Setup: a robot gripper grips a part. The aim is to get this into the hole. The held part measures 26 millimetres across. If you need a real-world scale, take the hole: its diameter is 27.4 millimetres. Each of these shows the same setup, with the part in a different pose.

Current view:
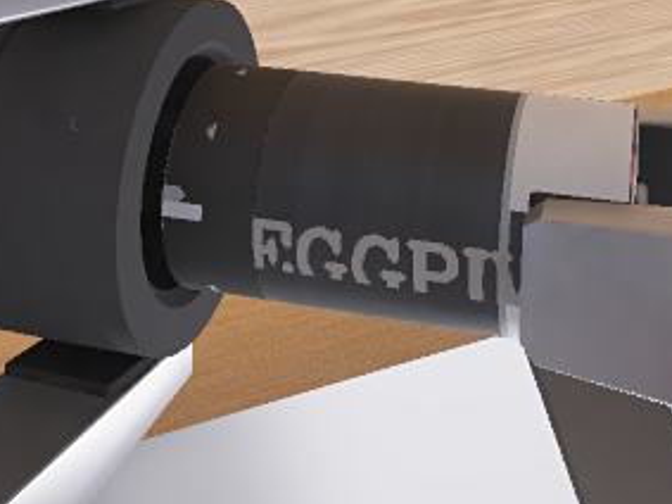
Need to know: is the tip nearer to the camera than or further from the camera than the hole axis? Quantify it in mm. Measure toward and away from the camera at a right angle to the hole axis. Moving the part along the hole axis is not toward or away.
0.0 mm
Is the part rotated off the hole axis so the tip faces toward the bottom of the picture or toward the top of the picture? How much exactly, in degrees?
0°

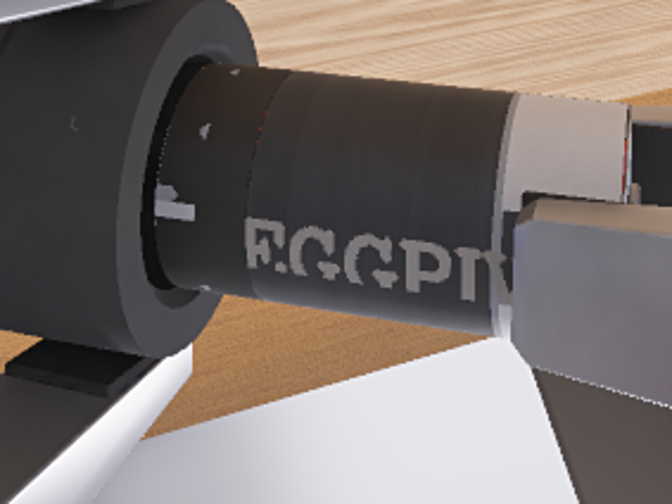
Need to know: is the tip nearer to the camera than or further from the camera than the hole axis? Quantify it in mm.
0.2 mm nearer
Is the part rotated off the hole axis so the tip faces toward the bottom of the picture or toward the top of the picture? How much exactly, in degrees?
0°

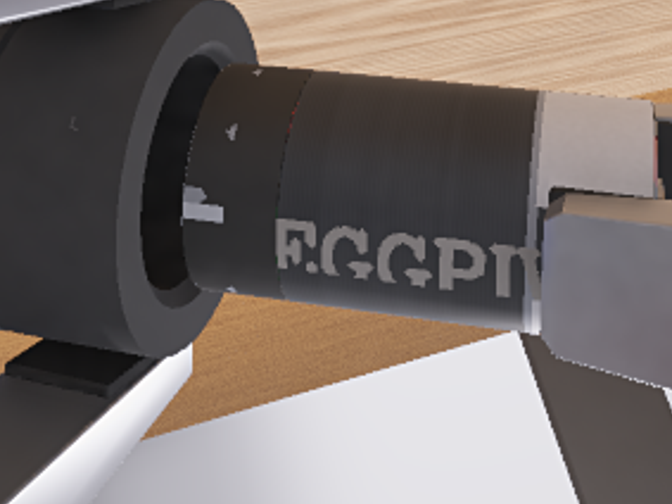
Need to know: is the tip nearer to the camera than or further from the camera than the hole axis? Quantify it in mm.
0.4 mm nearer
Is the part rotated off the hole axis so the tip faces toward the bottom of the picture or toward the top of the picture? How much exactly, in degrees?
1° down

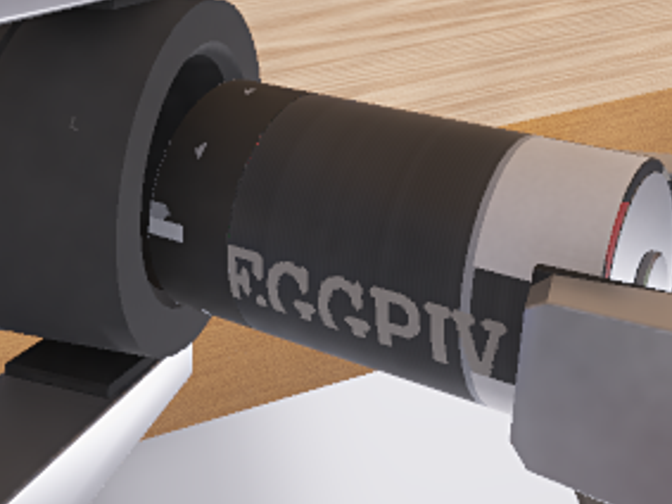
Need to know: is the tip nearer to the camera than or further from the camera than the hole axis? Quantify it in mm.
2.0 mm nearer
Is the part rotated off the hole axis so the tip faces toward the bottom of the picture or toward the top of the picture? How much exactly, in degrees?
5° up

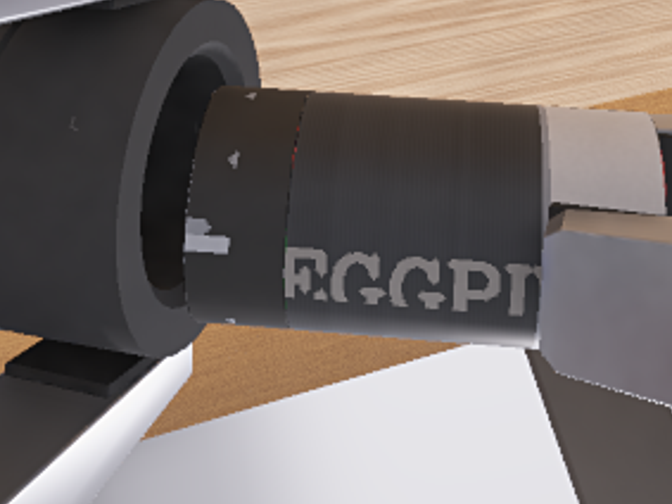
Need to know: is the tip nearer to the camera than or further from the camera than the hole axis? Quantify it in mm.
3.5 mm nearer
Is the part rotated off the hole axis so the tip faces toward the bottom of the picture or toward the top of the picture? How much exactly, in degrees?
3° down
